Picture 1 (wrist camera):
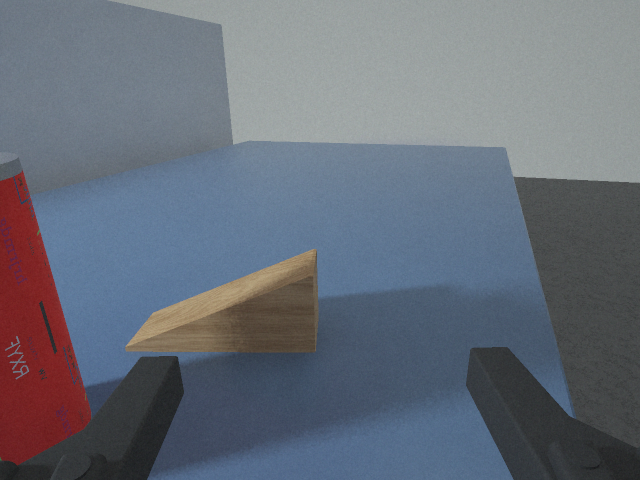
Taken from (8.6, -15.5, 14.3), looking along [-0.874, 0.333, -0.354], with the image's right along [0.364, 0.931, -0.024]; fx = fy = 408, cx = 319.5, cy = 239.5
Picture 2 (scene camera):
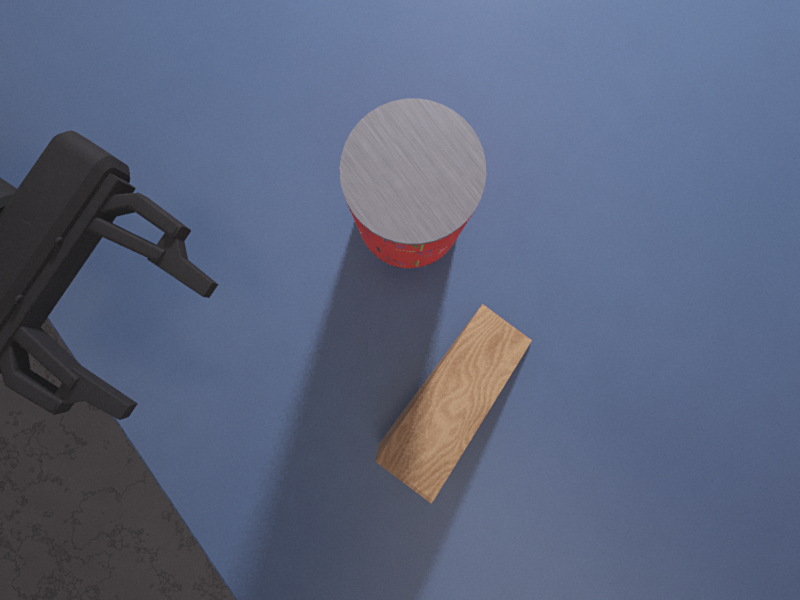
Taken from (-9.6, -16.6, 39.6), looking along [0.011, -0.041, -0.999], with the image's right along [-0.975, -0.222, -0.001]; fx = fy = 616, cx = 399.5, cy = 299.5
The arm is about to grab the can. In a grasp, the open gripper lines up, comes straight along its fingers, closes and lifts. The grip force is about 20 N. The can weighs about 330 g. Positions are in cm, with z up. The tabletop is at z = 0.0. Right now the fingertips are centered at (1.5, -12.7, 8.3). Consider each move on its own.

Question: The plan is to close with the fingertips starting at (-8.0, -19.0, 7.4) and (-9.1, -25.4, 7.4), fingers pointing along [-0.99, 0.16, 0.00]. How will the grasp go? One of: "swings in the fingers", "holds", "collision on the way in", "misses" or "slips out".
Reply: collision on the way in

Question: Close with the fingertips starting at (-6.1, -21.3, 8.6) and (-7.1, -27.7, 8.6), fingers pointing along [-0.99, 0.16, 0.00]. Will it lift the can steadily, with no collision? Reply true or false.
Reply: false
